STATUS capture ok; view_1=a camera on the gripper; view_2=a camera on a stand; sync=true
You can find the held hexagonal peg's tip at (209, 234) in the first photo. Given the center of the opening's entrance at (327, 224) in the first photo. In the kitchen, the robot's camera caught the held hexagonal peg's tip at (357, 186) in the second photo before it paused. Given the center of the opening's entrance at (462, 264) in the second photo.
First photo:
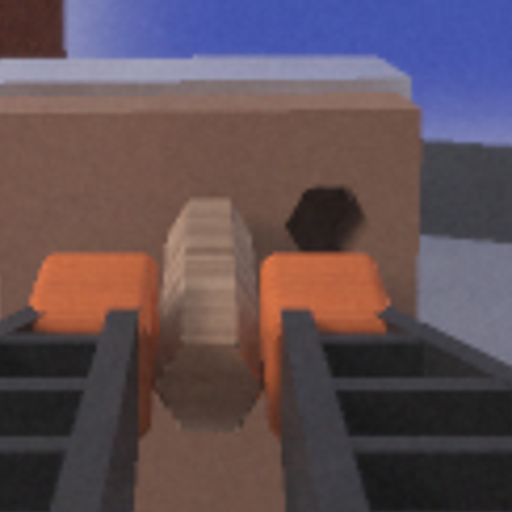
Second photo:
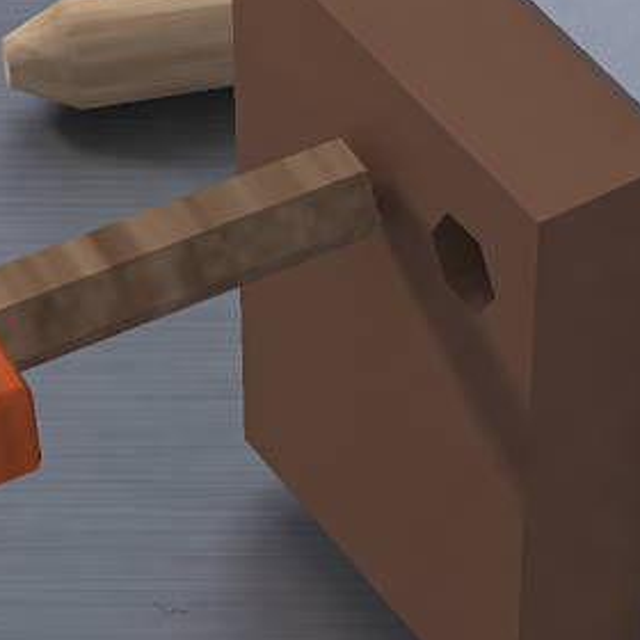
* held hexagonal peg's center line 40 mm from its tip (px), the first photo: (209, 350)
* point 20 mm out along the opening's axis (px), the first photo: (359, 265)
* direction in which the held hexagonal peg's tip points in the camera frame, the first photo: [0.00, -0.25, 0.97]
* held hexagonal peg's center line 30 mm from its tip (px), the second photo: (17, 316)
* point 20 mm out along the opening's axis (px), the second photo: (247, 361)
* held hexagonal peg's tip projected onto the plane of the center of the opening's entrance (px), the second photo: (375, 178)
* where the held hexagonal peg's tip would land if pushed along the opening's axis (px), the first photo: (208, 231)
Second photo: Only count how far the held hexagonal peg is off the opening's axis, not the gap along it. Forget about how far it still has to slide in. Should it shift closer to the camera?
Yes
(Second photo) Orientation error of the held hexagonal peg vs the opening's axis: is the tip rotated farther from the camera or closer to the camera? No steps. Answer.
closer
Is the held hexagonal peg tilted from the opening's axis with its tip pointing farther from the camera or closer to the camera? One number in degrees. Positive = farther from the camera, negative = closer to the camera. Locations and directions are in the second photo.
-5
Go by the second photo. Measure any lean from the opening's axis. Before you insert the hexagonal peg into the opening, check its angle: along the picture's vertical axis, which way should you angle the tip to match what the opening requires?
Up
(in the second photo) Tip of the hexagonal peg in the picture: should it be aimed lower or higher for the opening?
higher
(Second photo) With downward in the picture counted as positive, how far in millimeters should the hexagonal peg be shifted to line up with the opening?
+9 mm
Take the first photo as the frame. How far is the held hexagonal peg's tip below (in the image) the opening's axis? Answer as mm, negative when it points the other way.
1
